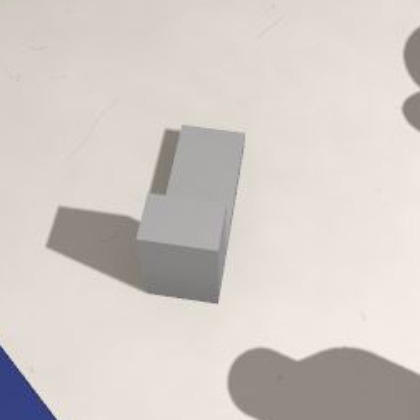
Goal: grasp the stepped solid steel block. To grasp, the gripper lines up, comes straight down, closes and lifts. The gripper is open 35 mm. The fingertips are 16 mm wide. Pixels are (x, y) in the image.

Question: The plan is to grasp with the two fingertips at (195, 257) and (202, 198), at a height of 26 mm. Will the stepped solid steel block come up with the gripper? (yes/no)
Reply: no
